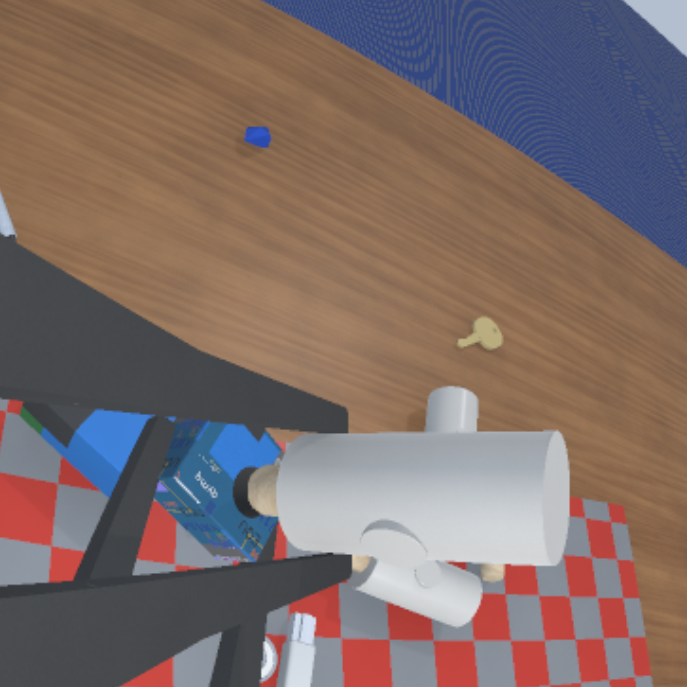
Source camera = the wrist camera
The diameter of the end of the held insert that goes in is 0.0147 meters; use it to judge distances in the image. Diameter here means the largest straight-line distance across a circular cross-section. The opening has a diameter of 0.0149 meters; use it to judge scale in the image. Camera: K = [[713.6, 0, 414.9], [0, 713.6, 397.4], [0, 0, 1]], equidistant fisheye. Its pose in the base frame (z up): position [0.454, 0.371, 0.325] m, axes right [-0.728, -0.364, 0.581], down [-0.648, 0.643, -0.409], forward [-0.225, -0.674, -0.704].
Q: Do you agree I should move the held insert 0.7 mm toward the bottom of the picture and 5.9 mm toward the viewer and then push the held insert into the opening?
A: Not yet. That move goes the wrong way. Swing the held insert's rear end 2.9° toward the top of the picture and 10.2° toward the viewer, pivoting on its tip. Move the held insert 0.7 mm toward the bottom of the picture and 5.9 mm away from the viewer. Then slide it straight in.
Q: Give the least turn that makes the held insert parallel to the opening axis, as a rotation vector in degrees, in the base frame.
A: [-5, 9, -2]
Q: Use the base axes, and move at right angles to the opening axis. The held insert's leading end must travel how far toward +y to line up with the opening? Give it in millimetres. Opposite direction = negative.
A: -3.7
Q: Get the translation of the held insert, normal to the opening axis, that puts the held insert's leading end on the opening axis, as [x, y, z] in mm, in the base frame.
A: [-4.2, -3.7, -2.0]
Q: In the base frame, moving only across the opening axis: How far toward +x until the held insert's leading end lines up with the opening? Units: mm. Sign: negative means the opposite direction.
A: -4.2
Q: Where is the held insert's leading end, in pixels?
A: (259, 489)
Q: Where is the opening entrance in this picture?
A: (252, 492)
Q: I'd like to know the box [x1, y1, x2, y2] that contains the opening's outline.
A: [233, 467, 269, 516]
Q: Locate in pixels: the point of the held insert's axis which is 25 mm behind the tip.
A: (335, 493)
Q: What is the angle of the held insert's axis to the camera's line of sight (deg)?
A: 54.5
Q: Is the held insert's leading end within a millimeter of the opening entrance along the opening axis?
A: No
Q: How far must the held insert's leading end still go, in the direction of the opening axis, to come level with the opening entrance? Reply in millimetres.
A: 9.4 mm
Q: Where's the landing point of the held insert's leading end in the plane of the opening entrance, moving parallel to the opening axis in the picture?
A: (237, 490)
